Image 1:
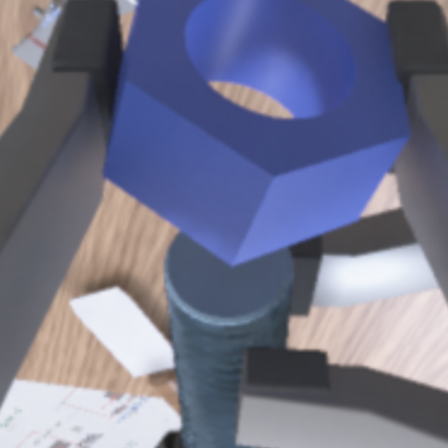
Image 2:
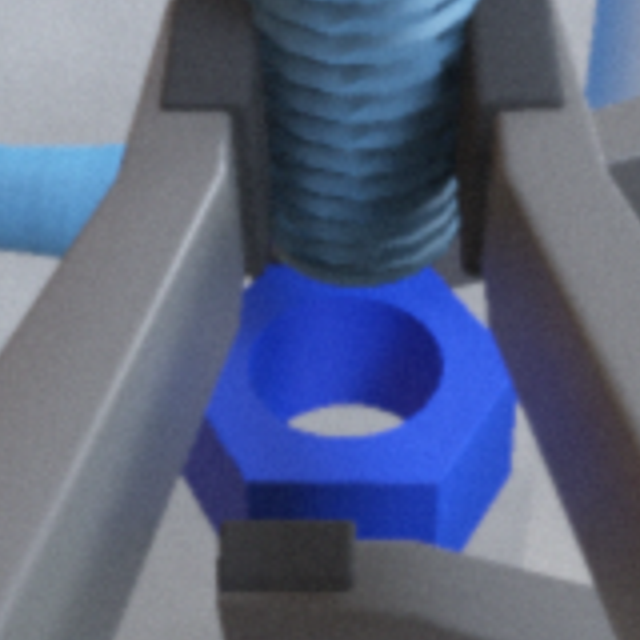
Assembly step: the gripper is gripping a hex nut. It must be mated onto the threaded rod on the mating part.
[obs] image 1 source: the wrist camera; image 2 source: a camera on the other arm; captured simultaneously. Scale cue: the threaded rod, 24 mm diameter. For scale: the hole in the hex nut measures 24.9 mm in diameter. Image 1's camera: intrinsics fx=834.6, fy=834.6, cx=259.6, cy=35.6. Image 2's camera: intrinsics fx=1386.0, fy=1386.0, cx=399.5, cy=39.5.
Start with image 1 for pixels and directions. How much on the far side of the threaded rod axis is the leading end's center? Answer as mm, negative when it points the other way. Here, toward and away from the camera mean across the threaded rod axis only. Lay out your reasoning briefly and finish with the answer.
Image 1: leading end at (234, 141), threaded rod at (228, 261)
Image 2: leading end at (346, 362), threaded rod at (359, 204)
Let g be the gap along the axis, d the offset away from image 1's camera, and s the offset to the right in image 1
s ≈ 1.5 mm
In image 1 it looks 18.0 mm out along the axis: 0.53 g + 0.85 d - 0.01 s = 18.0
In image 2 it looks 19.9 mm out along the axis: 0.6 g - 0.05 d + 0.8 s = 19.9
Solving: g = 31.3 mm, d = 1.7 mm
=> 1.7

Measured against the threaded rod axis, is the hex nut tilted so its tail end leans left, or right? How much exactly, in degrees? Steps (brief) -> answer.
Leading end at (234, 141)
20 mm back along its center line: (271, 51)
If it were straight, that would be at (233, 48)
The difference has a component of 37.9 px right
At about 7.17 px/mm, that's 37.9 / 7.17 = 5.3 mm
Its tail end leans asin(5.3 / 20) = 15° that way, so its leading end points left
=> right, 15°
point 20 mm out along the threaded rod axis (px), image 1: (226, 194)
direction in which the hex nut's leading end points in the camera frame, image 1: [-0.28, 0.71, 0.65]
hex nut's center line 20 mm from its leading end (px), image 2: (345, 472)
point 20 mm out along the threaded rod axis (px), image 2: (360, 303)
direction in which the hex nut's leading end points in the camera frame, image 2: [0.02, -0.86, -0.51]
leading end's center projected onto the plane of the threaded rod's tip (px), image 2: (342, 214)
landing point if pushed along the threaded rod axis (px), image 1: (236, 252)

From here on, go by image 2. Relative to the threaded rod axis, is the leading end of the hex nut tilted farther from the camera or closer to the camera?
farther

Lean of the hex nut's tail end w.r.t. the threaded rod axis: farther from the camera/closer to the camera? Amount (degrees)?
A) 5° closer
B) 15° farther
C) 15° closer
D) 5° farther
C
